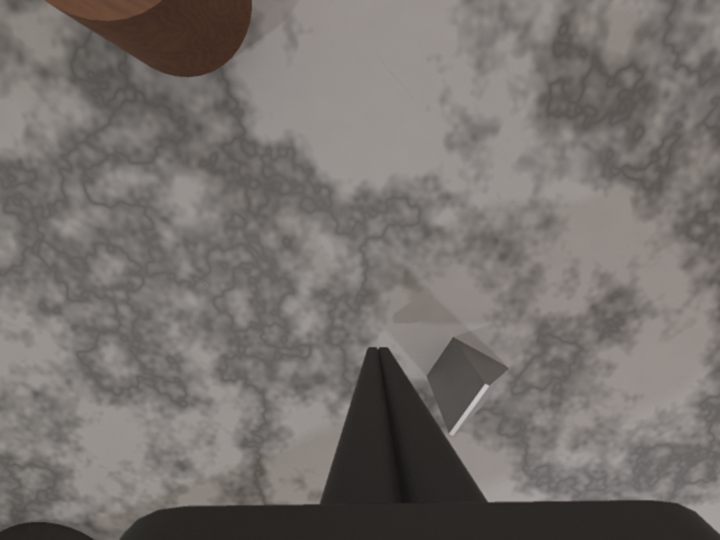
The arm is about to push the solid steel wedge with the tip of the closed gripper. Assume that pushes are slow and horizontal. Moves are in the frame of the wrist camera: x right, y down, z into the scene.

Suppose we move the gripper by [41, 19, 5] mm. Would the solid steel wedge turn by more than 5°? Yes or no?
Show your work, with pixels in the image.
The push goes from [377, 351] to [461, 388].
In the image, it goes mostly right.
The center of mass is at [468, 383]. Projected to the push's height, it's at [475, 395].
The push's line passes through the center of mass.
Pushing right, through the center of mass, slides it with almost no turn.
Answer: No
